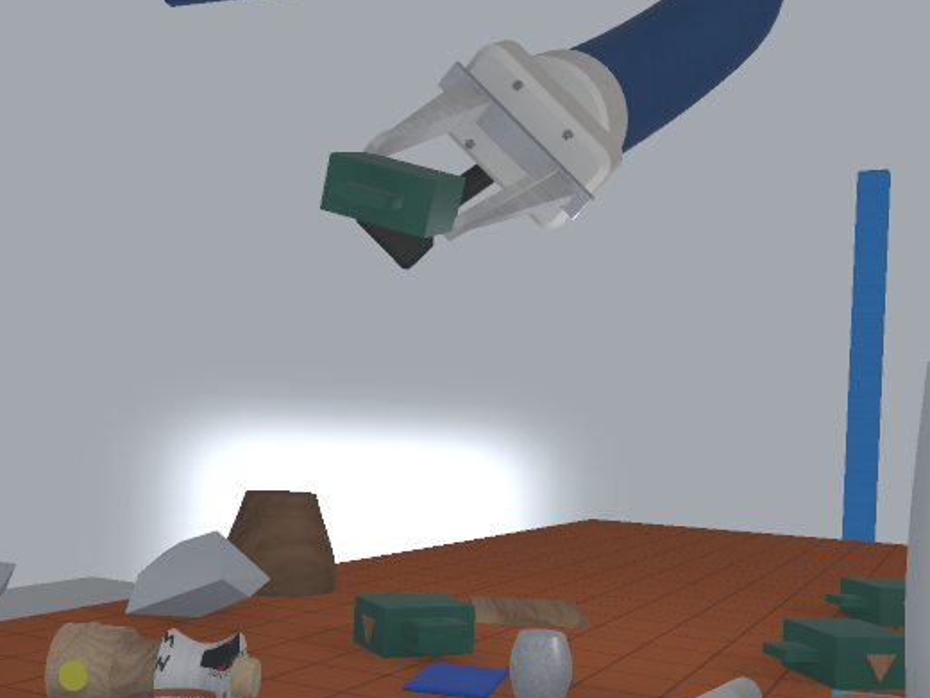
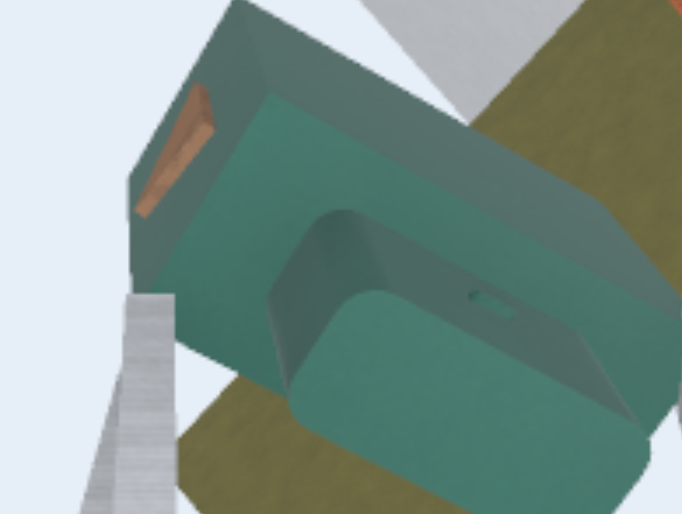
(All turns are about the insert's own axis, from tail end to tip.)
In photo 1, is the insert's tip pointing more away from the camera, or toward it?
Toward
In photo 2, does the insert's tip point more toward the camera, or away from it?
Away
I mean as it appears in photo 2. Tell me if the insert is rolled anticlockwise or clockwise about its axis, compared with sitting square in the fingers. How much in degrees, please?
Clockwise, 29.8°
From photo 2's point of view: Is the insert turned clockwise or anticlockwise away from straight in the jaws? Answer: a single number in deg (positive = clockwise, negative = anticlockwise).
29.8
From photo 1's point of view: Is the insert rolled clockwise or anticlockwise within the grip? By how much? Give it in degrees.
Anticlockwise, 29.8°
